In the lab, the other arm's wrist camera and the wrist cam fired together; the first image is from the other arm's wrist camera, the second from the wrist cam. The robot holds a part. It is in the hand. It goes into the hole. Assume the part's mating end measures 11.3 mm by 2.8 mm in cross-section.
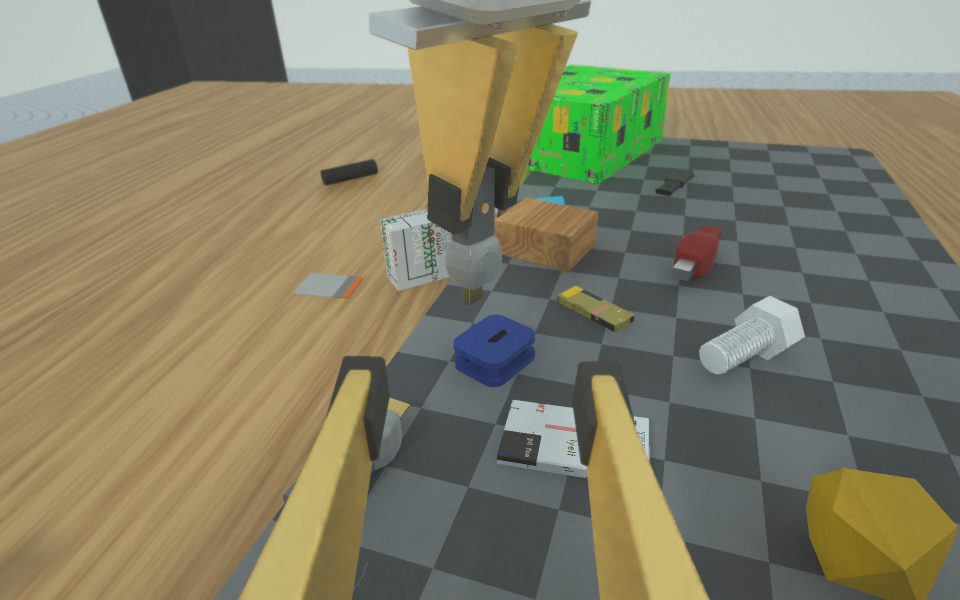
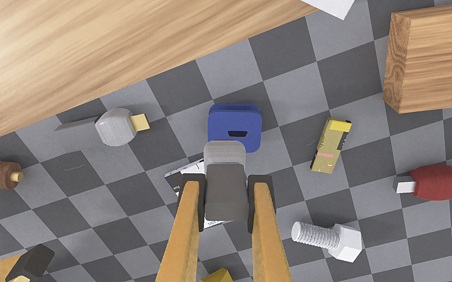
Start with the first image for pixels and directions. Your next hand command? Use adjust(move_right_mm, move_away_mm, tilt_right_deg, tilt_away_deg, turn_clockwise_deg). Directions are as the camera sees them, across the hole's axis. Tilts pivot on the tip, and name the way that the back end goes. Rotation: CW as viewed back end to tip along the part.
adjust(11.1, 2.0, -2, -2, 0)
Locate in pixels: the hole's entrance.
(498, 336)
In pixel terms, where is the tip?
(474, 300)
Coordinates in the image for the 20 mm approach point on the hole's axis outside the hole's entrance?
(497, 301)
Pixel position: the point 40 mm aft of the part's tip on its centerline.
(473, 220)
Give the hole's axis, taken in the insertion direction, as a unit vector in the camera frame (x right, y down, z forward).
[0.03, 0.85, 0.53]
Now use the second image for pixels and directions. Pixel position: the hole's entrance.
(237, 134)
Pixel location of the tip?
(223, 141)
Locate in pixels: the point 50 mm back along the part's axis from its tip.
(226, 194)
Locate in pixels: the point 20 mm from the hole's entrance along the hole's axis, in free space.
(238, 149)
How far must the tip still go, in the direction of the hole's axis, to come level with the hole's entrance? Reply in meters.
0.022 m
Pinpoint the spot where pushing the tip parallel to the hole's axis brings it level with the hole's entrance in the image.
(224, 124)
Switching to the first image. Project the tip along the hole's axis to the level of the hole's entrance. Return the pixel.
(475, 339)
